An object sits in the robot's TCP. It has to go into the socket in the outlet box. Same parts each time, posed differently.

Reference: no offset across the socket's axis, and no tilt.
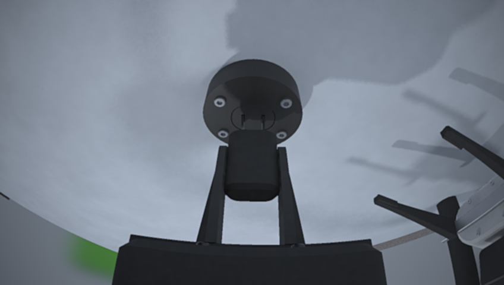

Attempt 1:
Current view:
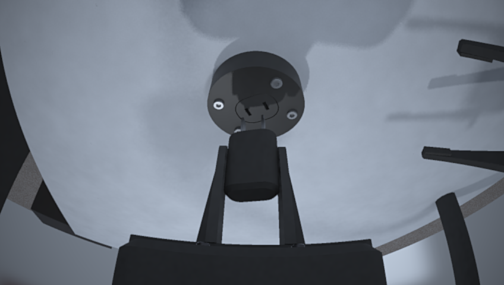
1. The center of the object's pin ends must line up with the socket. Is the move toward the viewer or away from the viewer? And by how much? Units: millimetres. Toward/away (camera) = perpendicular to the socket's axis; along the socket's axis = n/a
toward, 2.5 mm

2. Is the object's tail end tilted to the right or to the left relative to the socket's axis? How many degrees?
0 deg

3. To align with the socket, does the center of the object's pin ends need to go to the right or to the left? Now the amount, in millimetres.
right, 2.2 mm

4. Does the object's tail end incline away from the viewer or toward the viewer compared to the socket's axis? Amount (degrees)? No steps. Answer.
0 deg

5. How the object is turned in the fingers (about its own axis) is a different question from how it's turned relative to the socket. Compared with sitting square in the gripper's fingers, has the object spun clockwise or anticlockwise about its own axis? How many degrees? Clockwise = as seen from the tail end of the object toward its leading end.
anticlockwise, 12 deg

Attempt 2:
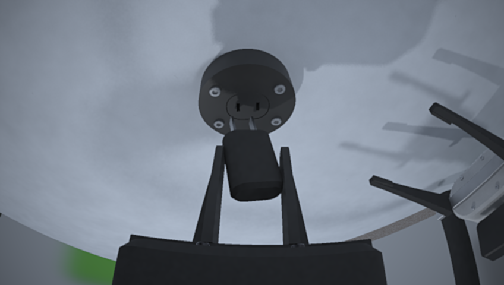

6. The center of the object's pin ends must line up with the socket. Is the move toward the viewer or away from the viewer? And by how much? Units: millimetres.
toward, 3.0 mm

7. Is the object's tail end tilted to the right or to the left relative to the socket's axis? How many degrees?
right, 7 deg

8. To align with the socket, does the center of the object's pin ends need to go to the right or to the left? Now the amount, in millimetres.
right, 4.9 mm

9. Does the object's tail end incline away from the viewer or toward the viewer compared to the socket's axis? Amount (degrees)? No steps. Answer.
0 deg

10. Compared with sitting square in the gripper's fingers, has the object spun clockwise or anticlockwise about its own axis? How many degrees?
clockwise, 11 deg

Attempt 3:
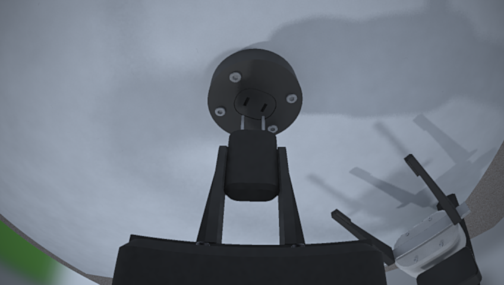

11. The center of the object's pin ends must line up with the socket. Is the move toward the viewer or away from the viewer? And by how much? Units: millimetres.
toward, 3.3 mm

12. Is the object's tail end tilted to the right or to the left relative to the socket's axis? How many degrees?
left, 3 deg

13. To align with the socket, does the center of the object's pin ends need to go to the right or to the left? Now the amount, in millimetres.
right, 2.0 mm

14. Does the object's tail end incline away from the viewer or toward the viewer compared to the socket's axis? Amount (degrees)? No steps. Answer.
away, 7 deg

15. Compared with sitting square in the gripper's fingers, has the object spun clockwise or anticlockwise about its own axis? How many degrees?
0 deg

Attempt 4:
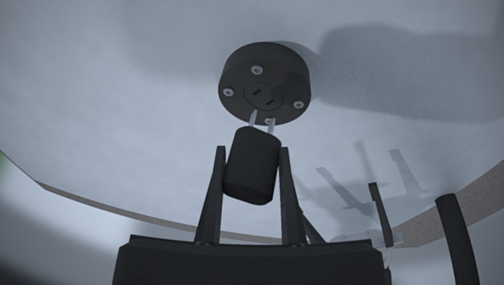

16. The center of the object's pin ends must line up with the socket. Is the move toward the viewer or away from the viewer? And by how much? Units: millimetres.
away, 1.4 mm

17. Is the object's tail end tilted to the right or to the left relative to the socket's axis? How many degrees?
left, 5 deg

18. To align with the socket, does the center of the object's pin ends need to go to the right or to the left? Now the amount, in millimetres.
left, 1.2 mm

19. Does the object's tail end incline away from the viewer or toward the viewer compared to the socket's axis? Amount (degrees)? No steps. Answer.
away, 2 deg

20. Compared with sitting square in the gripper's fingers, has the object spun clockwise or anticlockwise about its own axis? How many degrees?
clockwise, 23 deg

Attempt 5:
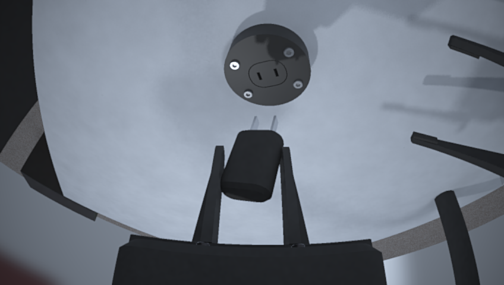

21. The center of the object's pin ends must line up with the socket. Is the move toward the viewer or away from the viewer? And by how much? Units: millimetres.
toward, 7.4 mm

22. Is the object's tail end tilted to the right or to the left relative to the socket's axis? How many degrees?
left, 8 deg

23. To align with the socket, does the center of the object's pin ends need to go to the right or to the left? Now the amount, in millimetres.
left, 2.2 mm

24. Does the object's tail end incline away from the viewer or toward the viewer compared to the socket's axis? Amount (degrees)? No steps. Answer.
away, 2 deg

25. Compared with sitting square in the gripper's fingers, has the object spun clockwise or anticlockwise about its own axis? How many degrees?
anticlockwise, 17 deg

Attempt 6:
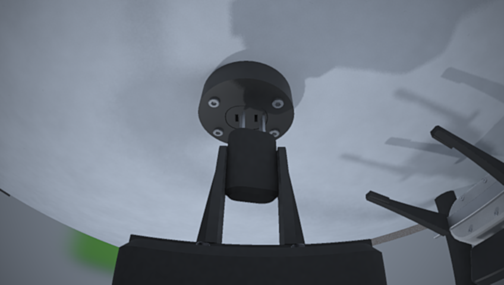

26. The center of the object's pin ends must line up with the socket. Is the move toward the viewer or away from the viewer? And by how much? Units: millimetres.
away, 6.8 mm

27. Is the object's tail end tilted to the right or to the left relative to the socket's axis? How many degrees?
right, 1 deg

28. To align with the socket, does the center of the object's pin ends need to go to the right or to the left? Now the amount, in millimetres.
left, 3.7 mm

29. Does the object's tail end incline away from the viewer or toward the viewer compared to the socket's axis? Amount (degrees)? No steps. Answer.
away, 5 deg

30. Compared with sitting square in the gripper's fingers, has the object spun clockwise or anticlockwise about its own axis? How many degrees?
clockwise, 18 deg

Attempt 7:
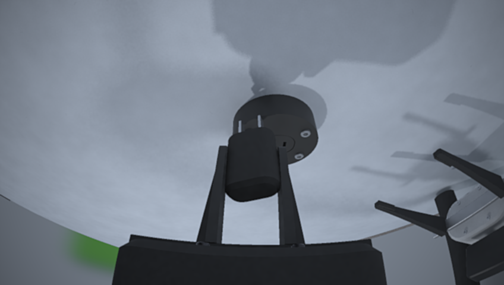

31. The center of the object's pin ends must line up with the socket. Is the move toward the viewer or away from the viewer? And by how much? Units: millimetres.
away, 28.4 mm

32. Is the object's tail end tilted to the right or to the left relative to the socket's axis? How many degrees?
right, 1 deg

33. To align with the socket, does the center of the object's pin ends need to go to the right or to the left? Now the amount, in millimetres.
right, 16.0 mm

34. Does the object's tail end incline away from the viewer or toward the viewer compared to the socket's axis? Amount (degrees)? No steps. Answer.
toward, 8 deg

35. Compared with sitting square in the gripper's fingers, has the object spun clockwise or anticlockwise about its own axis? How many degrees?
anticlockwise, 20 deg
